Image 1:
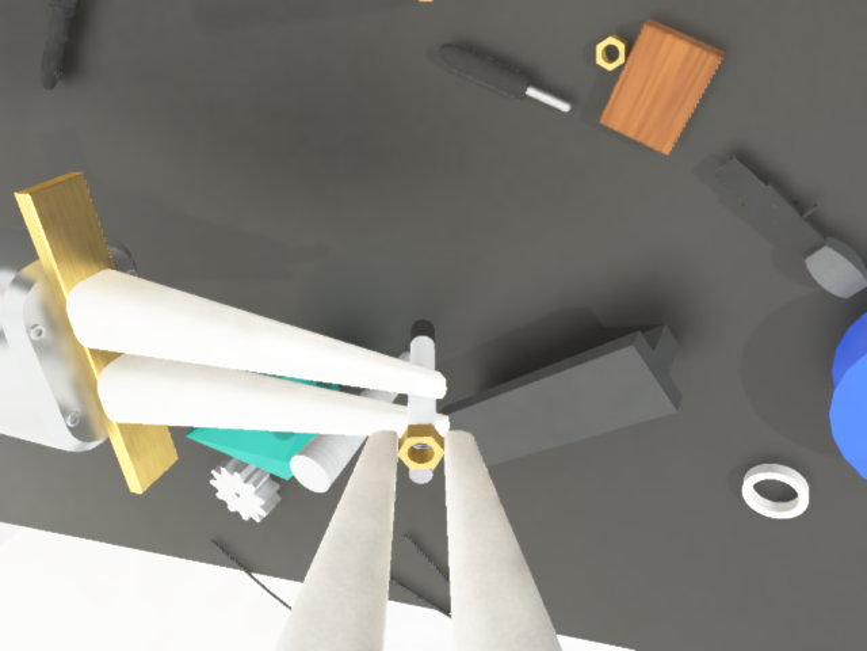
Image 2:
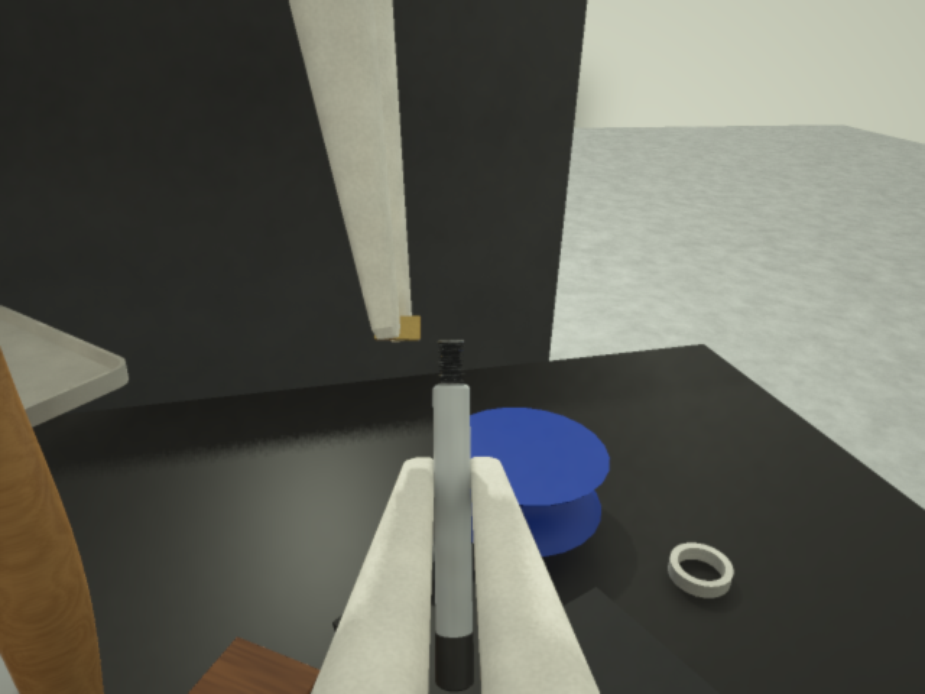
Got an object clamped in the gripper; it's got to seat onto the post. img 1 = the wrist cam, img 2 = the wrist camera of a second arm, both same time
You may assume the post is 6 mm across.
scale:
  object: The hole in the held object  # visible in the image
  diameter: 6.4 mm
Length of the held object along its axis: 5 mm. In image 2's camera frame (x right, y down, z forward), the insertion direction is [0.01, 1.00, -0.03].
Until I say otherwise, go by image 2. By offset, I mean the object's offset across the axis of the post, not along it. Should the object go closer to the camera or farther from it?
Closer
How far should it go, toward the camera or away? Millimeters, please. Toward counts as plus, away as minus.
+1.5 mm
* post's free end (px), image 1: [421, 475]
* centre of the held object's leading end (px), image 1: [421, 439]
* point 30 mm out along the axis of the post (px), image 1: [419, 573]
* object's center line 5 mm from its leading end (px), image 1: [420, 453]
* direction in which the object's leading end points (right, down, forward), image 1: [0.01, -0.50, 0.86]
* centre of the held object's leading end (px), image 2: [398, 340]
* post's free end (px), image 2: [450, 340]
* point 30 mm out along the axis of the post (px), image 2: [449, 201]
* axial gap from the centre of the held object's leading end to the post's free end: 0.3 mm
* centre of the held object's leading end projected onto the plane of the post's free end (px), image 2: [398, 341]
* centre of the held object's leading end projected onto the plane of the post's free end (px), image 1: [421, 438]
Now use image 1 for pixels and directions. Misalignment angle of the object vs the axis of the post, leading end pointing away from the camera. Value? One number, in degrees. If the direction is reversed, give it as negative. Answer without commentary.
-1
